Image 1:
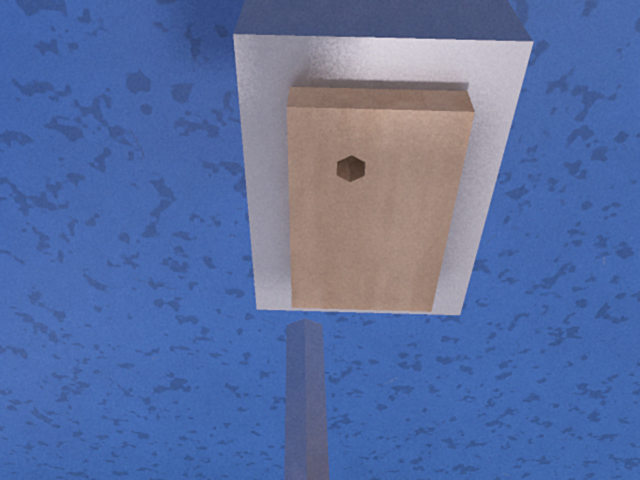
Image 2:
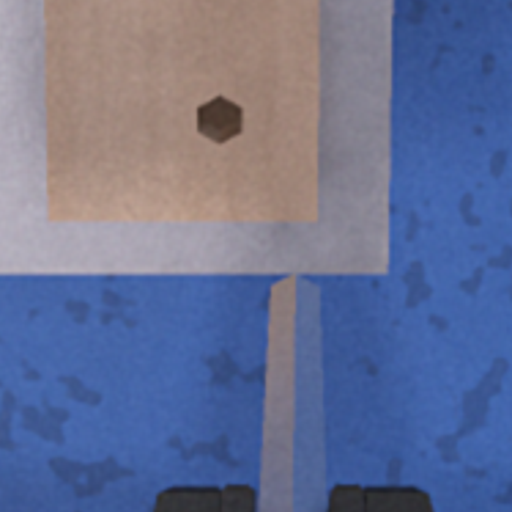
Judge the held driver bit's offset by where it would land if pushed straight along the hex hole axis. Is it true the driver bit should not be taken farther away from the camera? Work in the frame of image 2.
Yes

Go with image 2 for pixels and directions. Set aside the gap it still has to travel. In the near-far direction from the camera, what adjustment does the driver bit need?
Move it nearer the camera.

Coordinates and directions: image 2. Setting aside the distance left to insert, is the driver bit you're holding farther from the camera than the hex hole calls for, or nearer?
Farther

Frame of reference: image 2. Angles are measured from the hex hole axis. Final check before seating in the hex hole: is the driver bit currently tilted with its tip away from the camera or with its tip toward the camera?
It is tilted with its tip 3° away from the camera.

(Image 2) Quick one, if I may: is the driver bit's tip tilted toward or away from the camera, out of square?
Away

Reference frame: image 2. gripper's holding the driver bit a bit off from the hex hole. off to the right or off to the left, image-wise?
to the right

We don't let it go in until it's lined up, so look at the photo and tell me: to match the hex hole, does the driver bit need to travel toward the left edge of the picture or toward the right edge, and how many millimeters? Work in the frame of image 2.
Toward the left edge, 6.2 mm

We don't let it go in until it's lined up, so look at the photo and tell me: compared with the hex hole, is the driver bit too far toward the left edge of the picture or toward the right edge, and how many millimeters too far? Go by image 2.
Toward the right edge, 6.2 mm

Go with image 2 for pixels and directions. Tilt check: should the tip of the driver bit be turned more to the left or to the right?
left

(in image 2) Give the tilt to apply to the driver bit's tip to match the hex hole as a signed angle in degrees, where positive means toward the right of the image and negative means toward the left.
-3°
